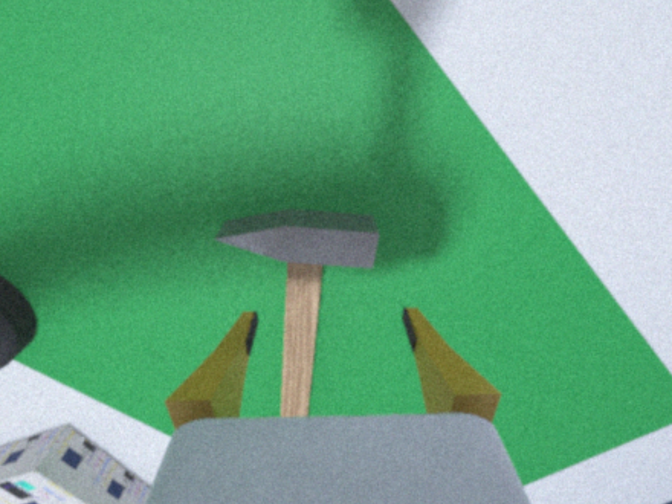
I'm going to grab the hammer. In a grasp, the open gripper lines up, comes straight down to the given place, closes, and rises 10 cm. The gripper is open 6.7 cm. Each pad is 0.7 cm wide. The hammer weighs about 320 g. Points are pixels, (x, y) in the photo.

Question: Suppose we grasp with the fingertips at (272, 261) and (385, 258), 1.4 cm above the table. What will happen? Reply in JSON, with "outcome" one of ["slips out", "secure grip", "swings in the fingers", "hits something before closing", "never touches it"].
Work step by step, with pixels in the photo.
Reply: Way in: clear.
The fingers overlap it by 0.9 cm from their tips.
Width at the pads: 4.9 cm
Once gripped, the pads press on it about 5° from head-on.
Weight: about 320 g
Center of mass: (309, 258), 1.6 cm horizontally from the middle of where it's gripped
The pads can hold that.
Answer: {"outcome": "secure grip"}
